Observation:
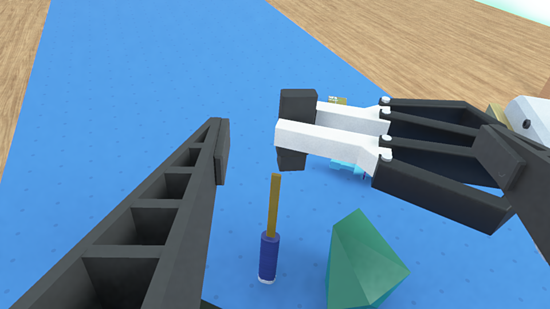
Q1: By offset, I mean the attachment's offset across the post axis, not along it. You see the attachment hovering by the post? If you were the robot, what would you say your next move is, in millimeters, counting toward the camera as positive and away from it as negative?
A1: -2 mm
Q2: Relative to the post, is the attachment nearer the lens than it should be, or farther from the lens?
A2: Nearer
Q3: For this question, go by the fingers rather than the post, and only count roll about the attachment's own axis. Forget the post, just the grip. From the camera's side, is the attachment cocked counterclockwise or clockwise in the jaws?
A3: counterclockwise
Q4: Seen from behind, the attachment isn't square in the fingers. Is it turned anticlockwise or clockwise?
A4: anticlockwise
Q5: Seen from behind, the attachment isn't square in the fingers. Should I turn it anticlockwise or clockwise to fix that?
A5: clockwise
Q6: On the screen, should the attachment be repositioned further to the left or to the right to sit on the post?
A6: It should be repositioned further to the left.
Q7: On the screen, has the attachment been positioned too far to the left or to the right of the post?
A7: It has been positioned too far to the right.
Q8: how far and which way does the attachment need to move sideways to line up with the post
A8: 8 mm left
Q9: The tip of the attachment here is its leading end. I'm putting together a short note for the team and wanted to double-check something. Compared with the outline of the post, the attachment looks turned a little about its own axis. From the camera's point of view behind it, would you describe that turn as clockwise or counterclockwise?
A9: Counterclockwise
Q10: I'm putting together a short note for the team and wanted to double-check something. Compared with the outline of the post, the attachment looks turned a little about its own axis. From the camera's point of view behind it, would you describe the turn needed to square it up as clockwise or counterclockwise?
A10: Clockwise
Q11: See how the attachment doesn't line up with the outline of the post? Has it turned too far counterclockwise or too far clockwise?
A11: counterclockwise
